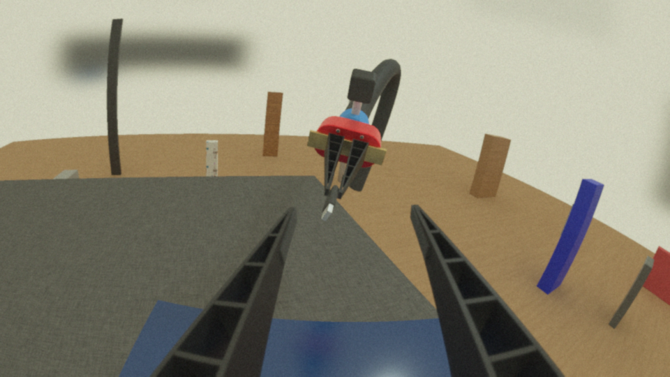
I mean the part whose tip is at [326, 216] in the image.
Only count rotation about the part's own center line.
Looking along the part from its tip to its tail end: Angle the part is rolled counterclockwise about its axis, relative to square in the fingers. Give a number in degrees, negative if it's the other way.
-18

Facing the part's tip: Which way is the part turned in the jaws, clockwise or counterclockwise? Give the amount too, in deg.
clockwise, 18°

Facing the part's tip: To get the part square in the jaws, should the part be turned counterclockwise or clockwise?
counterclockwise
